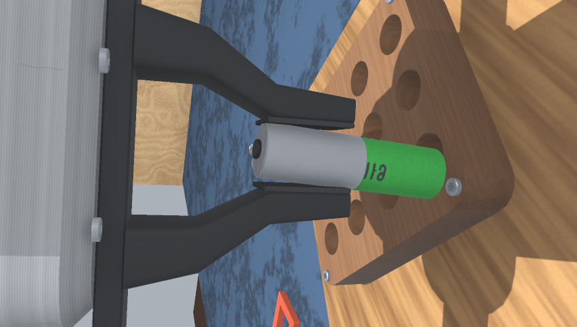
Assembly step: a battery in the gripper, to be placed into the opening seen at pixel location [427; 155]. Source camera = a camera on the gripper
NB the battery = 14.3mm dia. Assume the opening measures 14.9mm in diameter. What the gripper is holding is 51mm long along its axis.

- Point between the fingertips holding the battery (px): (341, 157)
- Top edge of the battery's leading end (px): (433, 148)
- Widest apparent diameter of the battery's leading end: 51 px
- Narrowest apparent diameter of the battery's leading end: 30 px
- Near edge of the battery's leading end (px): (446, 175)
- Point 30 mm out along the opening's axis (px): (343, 150)
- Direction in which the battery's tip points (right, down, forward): [0.95, 0.13, 0.30]
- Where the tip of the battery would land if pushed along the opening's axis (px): (459, 175)
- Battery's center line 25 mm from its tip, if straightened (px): (351, 170)
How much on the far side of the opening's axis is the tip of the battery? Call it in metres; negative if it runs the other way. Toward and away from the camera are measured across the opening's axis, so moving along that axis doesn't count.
-0.0147
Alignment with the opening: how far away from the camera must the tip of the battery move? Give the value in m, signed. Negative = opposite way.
0.0147
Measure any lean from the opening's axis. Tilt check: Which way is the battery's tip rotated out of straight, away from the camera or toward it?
The tip is rotated 2.5° toward the camera.
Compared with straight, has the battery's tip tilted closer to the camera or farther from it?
Closer to the camera.
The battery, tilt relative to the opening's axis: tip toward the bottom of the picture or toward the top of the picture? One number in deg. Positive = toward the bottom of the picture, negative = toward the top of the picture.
4.7
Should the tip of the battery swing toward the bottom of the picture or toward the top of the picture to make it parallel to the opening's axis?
Up
